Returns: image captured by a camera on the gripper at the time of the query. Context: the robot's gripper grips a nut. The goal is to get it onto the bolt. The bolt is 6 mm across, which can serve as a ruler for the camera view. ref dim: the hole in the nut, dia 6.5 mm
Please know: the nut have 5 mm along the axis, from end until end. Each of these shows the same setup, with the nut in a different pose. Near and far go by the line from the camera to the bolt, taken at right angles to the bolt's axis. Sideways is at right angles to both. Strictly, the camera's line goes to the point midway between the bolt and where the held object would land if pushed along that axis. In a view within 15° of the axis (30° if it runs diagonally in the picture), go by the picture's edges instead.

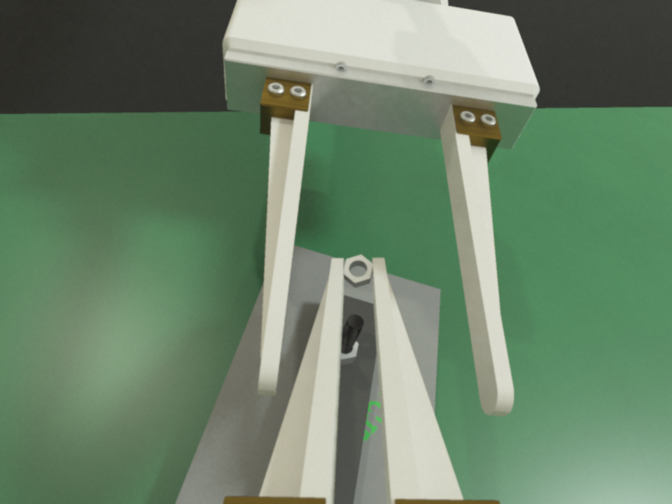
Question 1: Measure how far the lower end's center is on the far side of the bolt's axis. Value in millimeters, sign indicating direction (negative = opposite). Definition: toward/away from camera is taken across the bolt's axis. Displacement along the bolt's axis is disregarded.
18

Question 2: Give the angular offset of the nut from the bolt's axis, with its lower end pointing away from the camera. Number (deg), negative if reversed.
20.6

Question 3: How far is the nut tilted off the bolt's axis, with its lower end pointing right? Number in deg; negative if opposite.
8.2

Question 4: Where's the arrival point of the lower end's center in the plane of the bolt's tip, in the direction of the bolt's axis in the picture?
[356, 277]

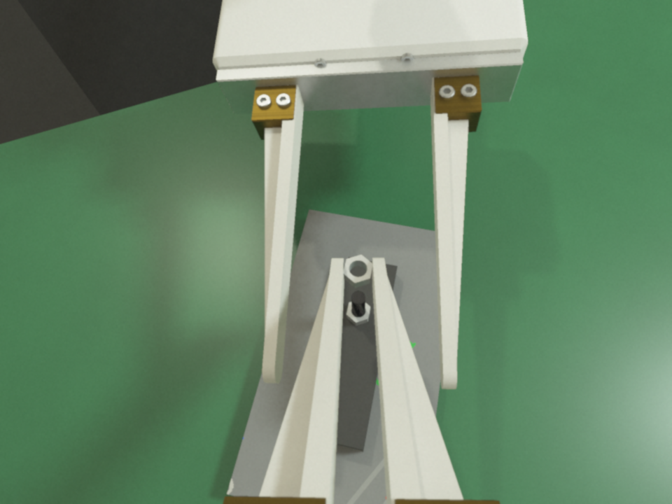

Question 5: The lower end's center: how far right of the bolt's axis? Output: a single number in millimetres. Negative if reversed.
0

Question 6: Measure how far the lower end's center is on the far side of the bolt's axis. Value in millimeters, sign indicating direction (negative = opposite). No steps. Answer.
0

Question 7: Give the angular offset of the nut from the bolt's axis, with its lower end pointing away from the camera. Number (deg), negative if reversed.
0.0

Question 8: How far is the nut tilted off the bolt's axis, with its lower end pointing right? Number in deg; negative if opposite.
0.0

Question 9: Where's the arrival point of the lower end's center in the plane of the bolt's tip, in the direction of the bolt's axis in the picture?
[358, 297]

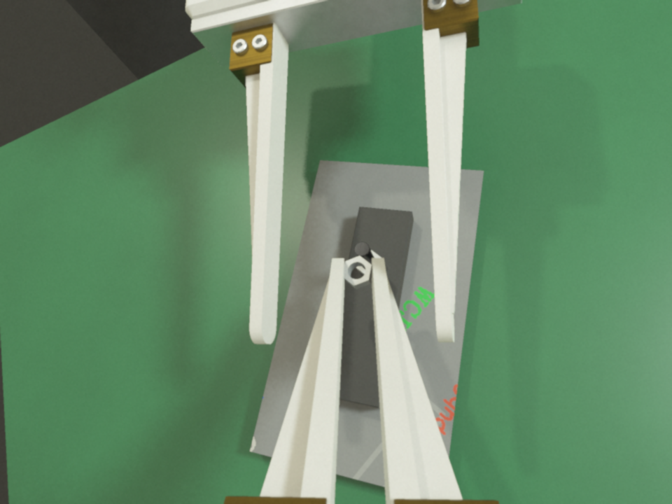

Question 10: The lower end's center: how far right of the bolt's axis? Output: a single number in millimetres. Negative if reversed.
-6

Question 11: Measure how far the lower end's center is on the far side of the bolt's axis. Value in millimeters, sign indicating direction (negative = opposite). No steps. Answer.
-10

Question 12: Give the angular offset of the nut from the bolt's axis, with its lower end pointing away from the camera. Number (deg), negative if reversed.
0.0

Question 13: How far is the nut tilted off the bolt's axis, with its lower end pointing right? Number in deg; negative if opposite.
0.0

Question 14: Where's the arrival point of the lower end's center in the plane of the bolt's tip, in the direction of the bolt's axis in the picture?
[361, 278]

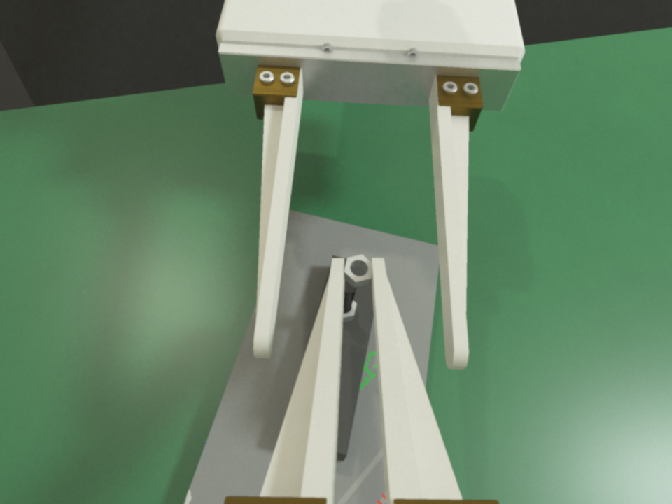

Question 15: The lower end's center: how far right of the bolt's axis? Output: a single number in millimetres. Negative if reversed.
2

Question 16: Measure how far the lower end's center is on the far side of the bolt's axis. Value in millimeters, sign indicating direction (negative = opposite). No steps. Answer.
-1

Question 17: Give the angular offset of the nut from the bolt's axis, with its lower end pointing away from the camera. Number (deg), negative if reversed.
6.2

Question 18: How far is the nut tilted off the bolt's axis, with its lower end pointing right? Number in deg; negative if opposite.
-1.7

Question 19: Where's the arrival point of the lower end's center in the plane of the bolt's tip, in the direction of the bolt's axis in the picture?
[352, 290]

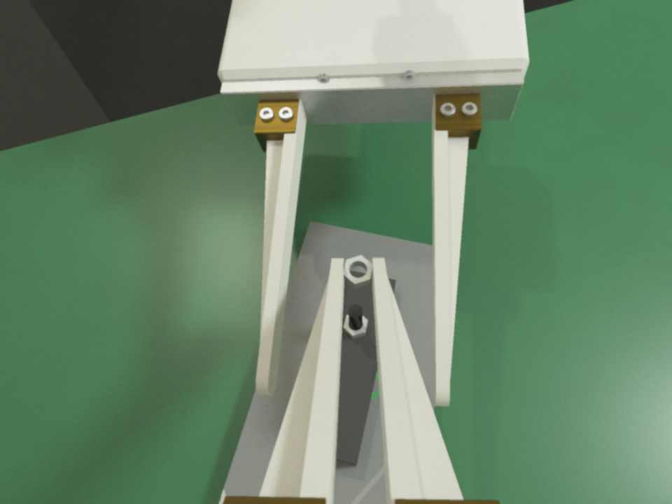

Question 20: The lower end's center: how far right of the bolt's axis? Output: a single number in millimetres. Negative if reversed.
1

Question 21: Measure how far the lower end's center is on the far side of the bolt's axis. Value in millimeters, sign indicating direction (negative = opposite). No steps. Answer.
4

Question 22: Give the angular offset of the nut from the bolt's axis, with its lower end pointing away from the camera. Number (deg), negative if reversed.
3.4

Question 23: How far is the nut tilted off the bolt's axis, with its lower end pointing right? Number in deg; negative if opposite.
0.3

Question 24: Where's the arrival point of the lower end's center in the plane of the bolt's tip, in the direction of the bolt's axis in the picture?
[358, 301]

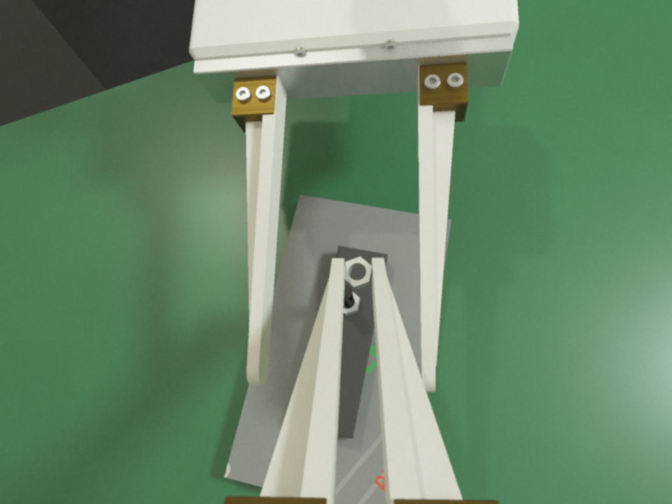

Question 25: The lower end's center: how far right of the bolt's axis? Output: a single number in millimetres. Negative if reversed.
6

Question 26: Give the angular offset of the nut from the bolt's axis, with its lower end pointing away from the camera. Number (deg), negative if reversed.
1.8

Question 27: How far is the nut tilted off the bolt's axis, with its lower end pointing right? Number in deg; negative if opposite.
5.9

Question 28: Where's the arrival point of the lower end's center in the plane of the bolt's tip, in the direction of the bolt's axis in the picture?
[360, 291]

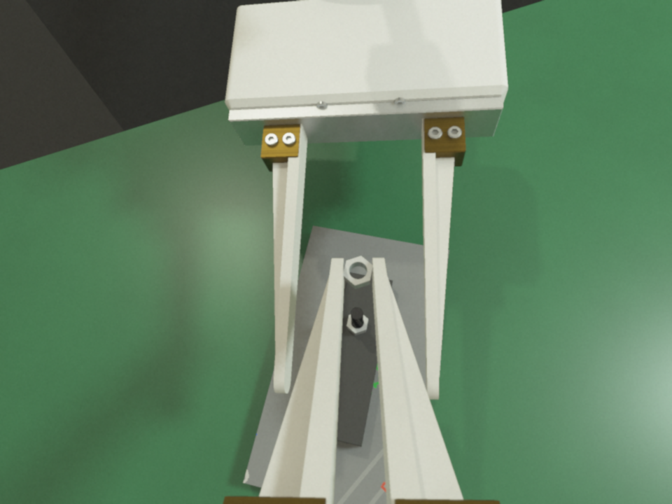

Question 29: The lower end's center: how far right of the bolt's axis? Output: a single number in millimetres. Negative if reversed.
1

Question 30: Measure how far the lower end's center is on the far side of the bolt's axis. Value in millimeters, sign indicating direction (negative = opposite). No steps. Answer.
0

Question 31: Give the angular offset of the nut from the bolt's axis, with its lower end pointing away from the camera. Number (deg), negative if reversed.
2.9

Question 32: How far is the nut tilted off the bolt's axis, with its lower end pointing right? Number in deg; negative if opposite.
0.8

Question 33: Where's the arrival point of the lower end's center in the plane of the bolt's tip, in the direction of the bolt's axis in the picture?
[359, 312]

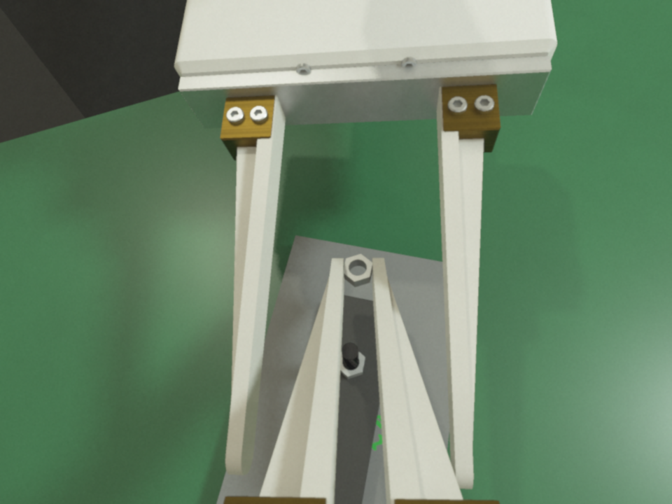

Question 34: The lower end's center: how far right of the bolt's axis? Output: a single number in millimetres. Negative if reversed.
4

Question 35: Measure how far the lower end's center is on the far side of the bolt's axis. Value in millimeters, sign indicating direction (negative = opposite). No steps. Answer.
27

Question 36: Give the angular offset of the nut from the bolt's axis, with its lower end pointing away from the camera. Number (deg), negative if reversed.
-3.4

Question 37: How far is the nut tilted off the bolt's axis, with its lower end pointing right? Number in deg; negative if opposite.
1.8

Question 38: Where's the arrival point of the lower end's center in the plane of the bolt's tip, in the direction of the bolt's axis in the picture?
[358, 275]
